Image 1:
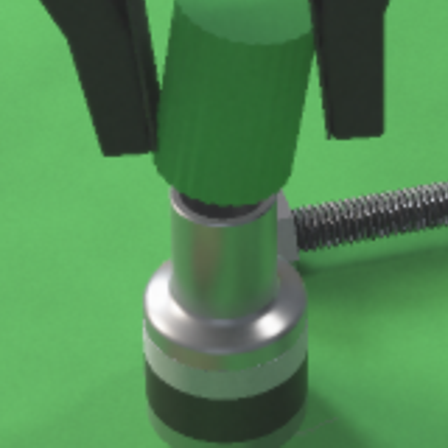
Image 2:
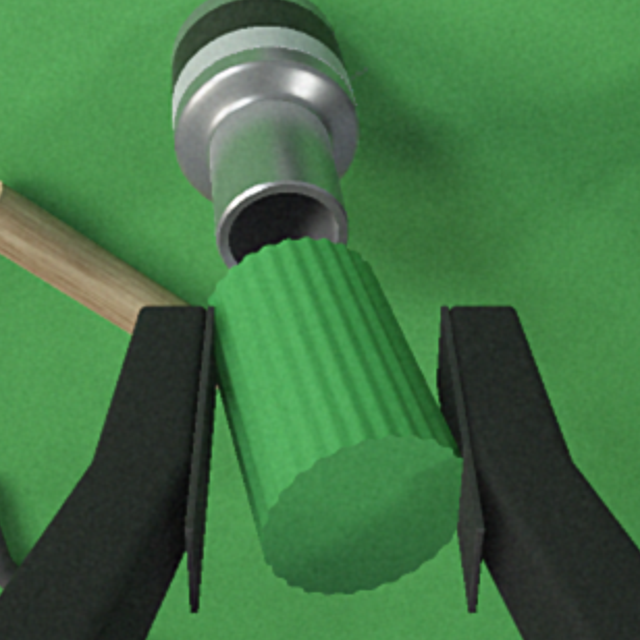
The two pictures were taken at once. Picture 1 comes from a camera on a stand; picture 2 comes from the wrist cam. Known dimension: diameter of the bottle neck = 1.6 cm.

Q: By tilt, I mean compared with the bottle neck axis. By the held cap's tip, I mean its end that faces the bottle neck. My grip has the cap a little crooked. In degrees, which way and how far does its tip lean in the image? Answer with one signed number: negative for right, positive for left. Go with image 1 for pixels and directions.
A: 8.3°

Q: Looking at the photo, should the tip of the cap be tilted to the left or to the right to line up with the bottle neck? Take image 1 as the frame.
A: To the right.

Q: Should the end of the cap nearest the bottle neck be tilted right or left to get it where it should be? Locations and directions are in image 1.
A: right

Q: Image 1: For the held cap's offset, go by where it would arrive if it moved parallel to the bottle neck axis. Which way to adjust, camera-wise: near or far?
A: Far.

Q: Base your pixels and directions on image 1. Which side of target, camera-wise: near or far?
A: Near.
